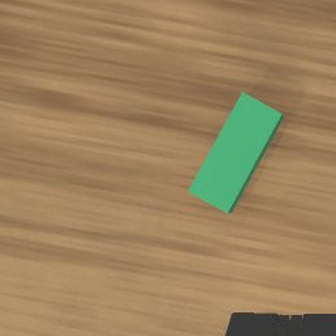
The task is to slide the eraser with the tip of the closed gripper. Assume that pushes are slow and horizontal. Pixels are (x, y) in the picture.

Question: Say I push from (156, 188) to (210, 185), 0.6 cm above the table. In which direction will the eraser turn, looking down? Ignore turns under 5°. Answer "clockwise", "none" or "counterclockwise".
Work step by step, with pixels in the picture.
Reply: In the picture, it goes mostly right.
The center of mass is at (237, 153).
The push's line passes below the center of mass.
Pushing right, below the center of mass, turns it counterclockwise.
Answer: counterclockwise
